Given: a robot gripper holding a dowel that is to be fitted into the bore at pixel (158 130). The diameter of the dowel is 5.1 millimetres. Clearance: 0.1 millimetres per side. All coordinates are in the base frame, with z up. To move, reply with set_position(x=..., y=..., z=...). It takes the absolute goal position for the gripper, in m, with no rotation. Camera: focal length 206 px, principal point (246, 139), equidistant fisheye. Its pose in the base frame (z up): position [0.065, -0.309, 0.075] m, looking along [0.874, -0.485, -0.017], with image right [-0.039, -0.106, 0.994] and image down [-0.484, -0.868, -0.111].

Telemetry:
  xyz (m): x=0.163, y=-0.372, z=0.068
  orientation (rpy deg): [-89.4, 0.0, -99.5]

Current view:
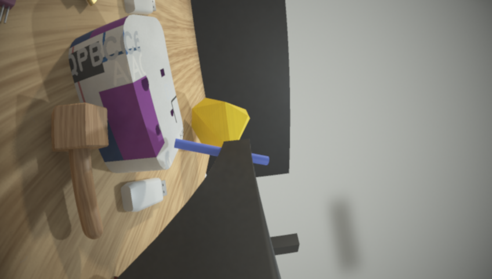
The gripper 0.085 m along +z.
set_position(x=0.163, y=-0.372, z=0.153)
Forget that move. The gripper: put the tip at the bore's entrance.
set_position(x=0.157, y=-0.361, z=0.064)
